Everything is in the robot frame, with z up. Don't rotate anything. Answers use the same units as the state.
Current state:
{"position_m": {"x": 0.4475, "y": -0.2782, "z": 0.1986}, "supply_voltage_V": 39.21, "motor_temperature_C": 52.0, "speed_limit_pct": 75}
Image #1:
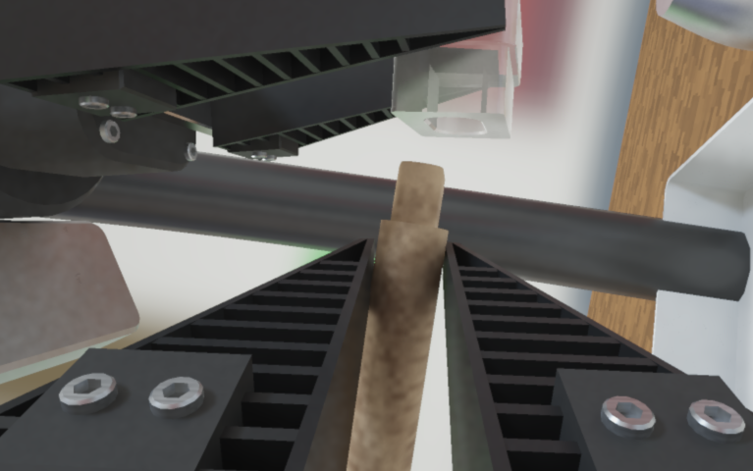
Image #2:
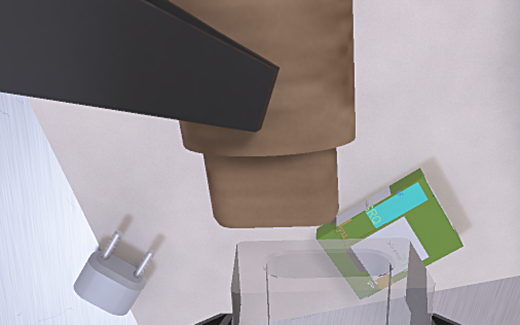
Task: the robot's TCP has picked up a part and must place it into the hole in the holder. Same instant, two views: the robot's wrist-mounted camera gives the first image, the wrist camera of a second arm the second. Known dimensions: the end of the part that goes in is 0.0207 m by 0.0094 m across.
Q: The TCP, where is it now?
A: {"x": 0.4475, "y": -0.2782, "z": 0.1986}
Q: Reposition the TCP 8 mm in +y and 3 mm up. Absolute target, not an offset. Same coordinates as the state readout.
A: {"x": 0.4475, "y": -0.2702, "z": 0.2016}
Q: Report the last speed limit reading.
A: 75%
